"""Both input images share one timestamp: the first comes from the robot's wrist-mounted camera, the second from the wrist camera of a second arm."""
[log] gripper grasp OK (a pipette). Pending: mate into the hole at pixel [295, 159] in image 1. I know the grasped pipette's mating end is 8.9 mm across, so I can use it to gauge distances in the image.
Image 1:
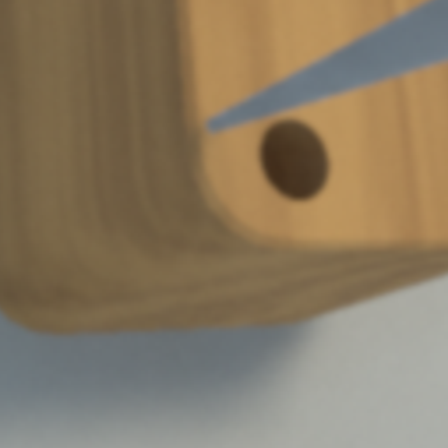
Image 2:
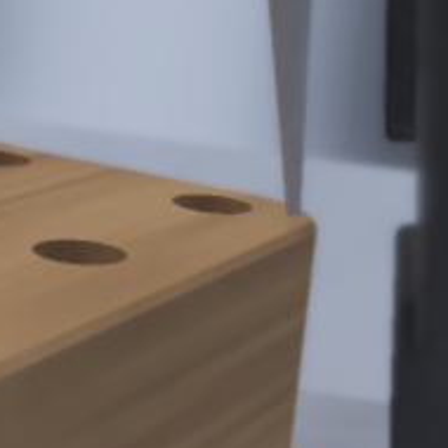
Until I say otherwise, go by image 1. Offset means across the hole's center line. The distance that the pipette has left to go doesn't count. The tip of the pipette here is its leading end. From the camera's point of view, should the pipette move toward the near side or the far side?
Toward the far side.
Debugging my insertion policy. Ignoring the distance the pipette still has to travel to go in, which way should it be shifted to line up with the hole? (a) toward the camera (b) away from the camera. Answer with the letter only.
b
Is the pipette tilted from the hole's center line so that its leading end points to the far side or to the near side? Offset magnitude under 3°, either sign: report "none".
near side
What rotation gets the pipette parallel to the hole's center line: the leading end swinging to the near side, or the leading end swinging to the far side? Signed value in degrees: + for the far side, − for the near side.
7
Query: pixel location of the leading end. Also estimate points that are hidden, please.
x=212, y=125
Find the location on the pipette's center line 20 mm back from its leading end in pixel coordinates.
x=337, y=73
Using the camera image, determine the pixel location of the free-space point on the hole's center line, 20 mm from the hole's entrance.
x=401, y=112
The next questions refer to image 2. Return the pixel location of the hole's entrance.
x=212, y=204
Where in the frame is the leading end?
x=293, y=214
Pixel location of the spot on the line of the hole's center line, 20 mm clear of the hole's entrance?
x=228, y=42
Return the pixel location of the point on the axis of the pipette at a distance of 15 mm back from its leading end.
x=291, y=88
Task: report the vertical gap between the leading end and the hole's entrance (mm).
2
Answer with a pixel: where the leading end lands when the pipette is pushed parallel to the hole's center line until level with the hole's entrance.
x=292, y=226
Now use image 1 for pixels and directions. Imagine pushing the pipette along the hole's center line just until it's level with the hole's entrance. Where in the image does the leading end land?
x=205, y=129
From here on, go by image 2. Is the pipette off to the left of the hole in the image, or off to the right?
It's off to the right.
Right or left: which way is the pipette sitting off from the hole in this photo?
right
